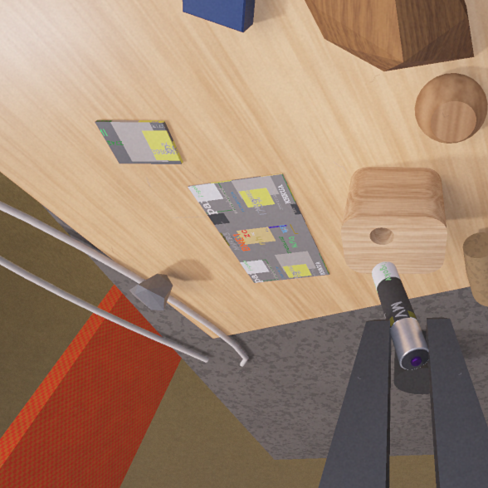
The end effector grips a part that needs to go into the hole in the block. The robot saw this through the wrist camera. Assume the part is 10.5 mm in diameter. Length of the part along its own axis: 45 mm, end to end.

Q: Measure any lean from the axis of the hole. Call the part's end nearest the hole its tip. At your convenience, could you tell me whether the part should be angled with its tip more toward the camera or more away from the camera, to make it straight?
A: Toward
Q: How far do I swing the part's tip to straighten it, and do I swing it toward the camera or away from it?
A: 11°, toward the camera
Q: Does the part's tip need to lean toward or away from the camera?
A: It needs to lean toward the camera.
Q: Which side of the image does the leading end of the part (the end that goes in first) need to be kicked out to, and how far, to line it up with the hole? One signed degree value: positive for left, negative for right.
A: -16°
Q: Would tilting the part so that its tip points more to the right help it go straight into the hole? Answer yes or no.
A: yes
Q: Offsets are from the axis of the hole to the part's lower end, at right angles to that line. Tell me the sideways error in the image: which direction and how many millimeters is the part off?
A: Right, 1.9 mm
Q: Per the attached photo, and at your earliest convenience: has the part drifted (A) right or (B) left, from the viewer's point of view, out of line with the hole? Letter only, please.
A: A
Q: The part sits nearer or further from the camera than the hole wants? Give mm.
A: Nearer, 4.3 mm.
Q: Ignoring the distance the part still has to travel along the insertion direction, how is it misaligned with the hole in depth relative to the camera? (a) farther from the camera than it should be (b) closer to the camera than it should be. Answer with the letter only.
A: b
